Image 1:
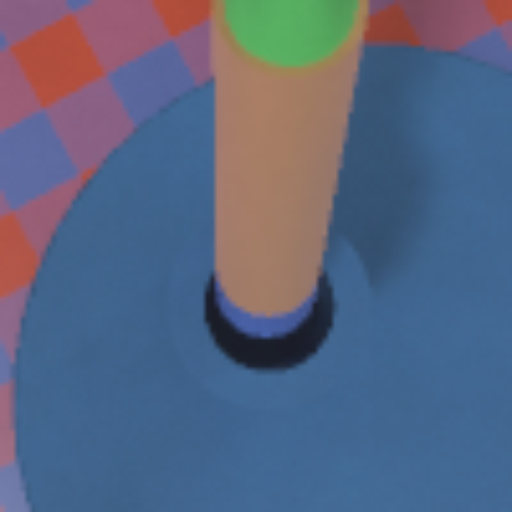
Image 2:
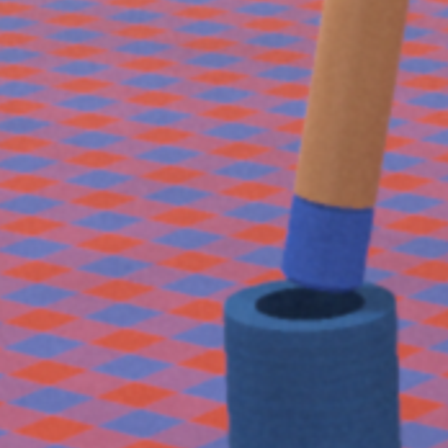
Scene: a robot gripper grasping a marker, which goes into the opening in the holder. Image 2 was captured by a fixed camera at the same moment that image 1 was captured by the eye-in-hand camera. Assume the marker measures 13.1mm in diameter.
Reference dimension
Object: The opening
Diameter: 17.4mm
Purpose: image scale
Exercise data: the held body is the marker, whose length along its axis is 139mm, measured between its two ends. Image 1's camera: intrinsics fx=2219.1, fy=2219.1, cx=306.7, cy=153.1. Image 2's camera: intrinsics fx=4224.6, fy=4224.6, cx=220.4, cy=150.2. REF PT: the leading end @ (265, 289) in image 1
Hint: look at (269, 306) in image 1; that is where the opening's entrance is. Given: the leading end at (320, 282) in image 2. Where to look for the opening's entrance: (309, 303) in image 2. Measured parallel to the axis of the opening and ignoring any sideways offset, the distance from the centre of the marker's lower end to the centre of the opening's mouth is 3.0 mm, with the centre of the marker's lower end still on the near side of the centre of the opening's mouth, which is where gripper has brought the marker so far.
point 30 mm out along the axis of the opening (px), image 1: (274, 304)
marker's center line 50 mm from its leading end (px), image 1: (274, 189)
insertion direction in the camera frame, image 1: [-0.04, 0.08, 1.00]
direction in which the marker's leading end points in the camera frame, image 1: [-0.04, 0.28, 0.96]
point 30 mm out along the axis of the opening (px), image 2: (303, 118)
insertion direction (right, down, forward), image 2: [0.04, 0.96, 0.27]
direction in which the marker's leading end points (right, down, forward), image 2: [-0.15, 0.97, 0.20]
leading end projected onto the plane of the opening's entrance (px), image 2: (321, 300)
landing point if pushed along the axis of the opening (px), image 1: (265, 289)
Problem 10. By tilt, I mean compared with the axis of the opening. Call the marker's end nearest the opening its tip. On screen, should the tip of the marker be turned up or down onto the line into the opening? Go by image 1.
up
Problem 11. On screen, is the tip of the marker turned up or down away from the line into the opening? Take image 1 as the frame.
down
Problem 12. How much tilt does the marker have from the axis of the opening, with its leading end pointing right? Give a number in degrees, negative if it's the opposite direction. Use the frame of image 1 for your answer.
0
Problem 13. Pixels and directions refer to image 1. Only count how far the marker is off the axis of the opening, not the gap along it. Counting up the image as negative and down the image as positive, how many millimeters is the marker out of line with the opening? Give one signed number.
-2.2 mm
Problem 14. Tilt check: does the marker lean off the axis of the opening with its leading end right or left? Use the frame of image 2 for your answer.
left
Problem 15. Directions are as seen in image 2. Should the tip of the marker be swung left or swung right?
It should be swung right.
